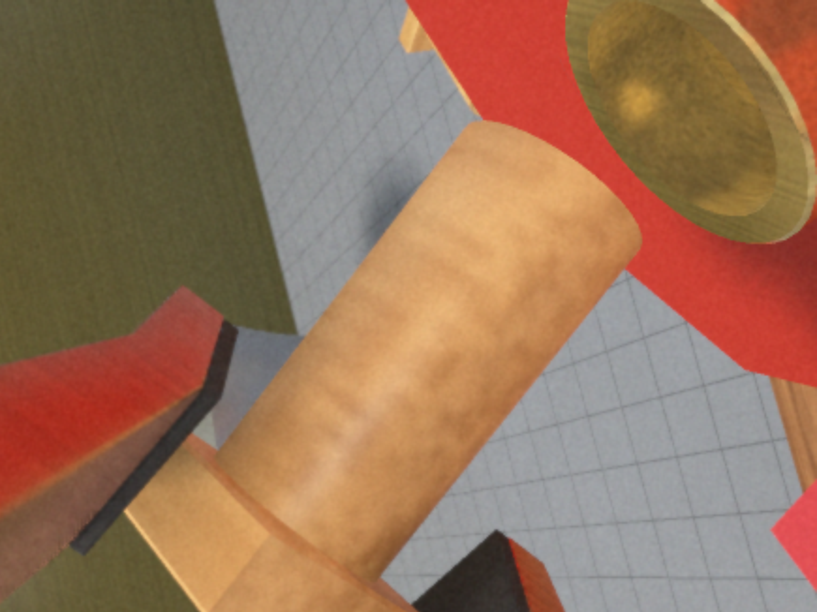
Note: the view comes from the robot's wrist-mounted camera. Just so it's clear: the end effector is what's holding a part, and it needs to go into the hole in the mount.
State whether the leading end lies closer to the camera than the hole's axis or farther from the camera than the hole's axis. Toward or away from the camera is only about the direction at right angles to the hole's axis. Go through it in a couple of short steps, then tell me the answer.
Leading end at [549, 190], hole at [675, 113]
Gap along the axis ≈ 11.8 mm
Pushed straight in, it lands at [650, 111]
Its miss has a component of 17.8 px farther from the camera
Scale that way ≈ 5.41 px/mm
Offset = 17.8 / 5.41 = 3.3 mm
Answer: farther
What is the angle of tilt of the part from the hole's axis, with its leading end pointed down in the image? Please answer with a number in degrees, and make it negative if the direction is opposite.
-15
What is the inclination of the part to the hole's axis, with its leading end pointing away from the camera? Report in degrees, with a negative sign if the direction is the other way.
-1
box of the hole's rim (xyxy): [587, 0, 776, 216]
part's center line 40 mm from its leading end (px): [292, 520]
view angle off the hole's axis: 64°
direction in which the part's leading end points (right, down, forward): [0.60, -0.79, -0.09]
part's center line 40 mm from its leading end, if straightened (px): [219, 447]
